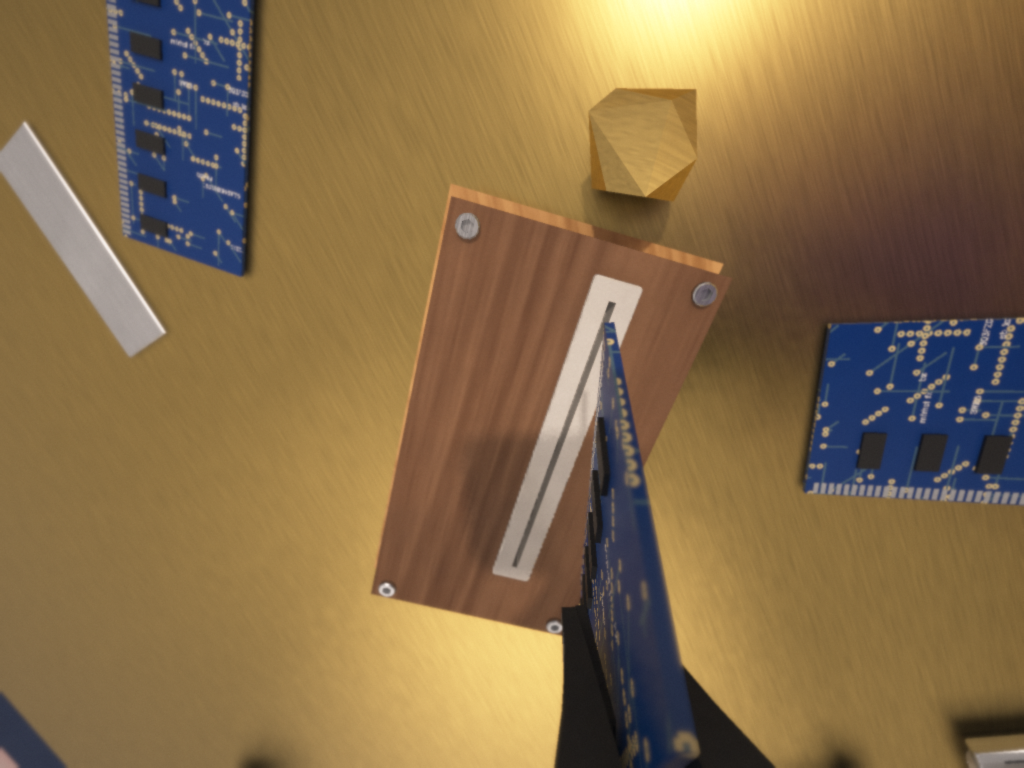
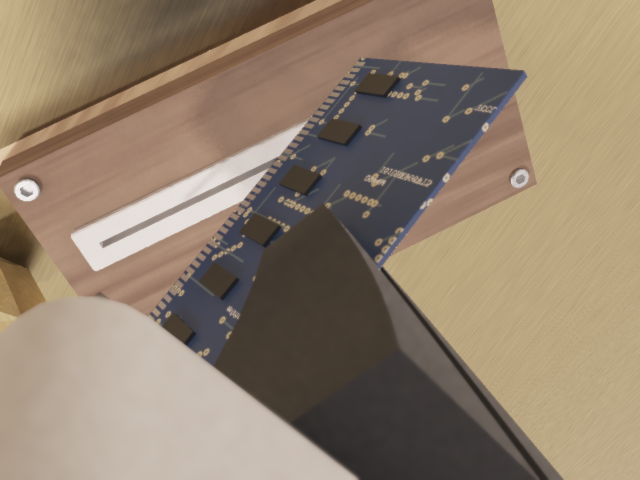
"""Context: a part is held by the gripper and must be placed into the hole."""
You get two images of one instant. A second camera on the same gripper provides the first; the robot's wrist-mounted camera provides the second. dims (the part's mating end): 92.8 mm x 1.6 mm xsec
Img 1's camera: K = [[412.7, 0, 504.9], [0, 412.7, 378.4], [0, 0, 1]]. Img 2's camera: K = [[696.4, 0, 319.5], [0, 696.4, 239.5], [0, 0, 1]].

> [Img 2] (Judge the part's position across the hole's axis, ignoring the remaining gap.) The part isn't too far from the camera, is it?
No, it isn't.
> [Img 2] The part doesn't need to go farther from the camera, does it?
Yes, it does.
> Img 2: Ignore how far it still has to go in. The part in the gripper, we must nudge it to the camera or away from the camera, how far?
Away from the camera, 4.1 mm.
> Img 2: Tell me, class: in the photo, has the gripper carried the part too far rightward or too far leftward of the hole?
It has carried it too far leftward.
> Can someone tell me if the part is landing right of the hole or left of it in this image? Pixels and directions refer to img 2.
It's landing left of it.
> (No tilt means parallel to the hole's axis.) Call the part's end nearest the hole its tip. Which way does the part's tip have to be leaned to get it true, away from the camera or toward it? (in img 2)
Toward
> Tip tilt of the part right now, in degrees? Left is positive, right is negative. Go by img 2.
+19°
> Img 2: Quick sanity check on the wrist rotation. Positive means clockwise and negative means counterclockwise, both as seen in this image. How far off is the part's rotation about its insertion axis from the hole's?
-18°
